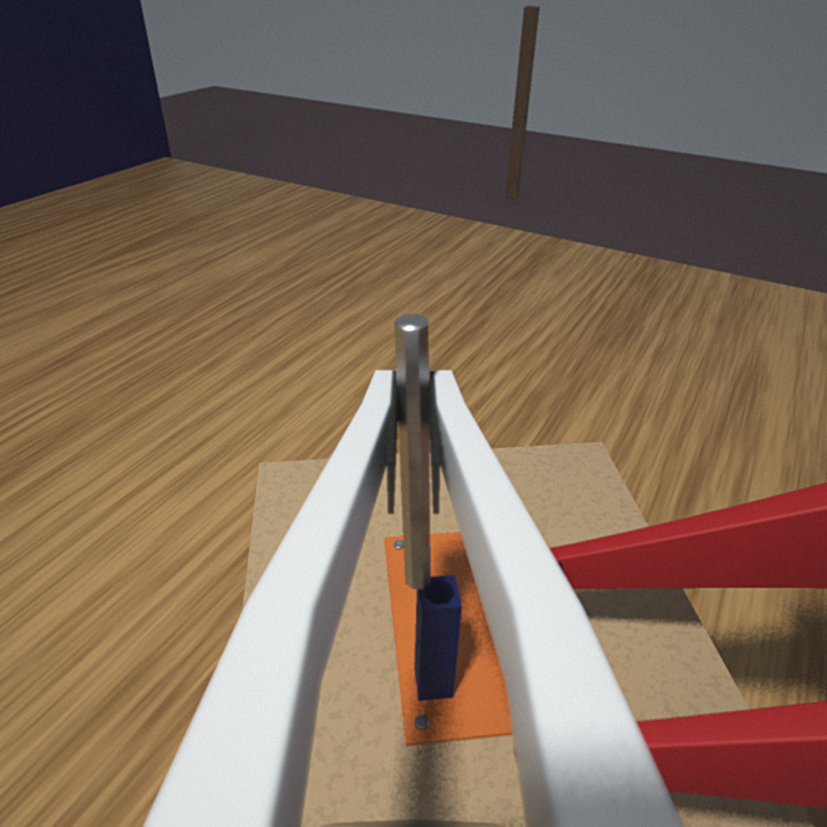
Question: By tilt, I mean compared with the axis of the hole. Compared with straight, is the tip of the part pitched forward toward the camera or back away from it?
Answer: The tip is pitched forward toward the camera.
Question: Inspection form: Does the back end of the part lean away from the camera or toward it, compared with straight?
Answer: The back end leans 2° away from the camera.
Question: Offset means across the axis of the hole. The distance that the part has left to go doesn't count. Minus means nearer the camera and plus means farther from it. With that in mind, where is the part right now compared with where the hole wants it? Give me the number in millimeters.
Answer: +1.3 mm
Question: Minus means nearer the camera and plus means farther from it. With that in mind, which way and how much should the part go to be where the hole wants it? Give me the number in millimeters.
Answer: -1.3 mm
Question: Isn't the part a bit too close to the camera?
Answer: No
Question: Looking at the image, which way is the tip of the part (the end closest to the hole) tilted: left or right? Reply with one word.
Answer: right
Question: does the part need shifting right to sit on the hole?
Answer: yes
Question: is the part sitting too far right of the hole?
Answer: no
